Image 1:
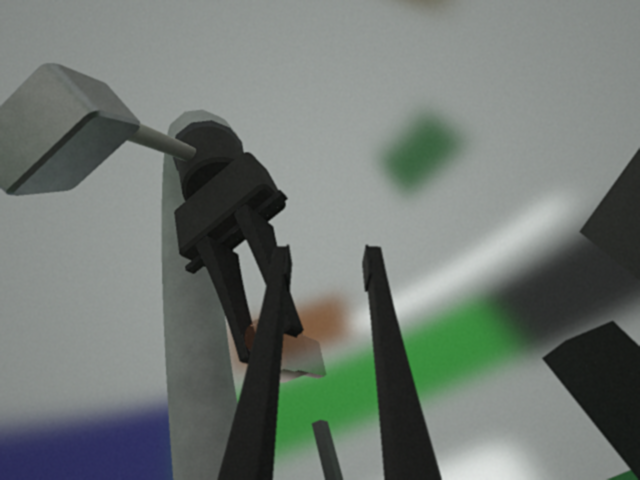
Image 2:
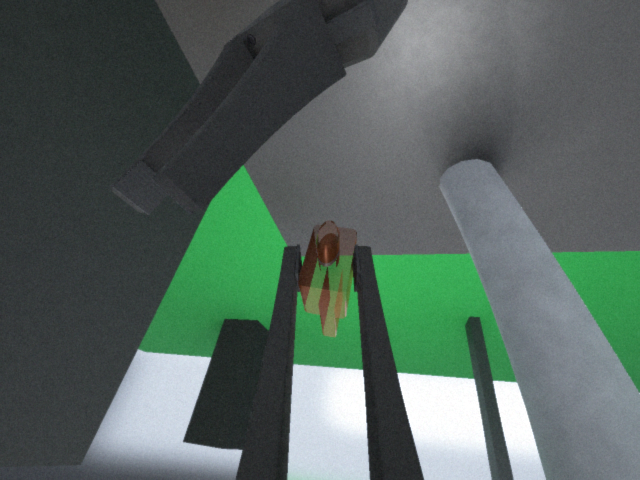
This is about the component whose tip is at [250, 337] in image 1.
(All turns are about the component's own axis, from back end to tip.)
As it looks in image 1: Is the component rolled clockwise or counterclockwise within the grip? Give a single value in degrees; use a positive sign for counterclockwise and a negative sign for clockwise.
-12
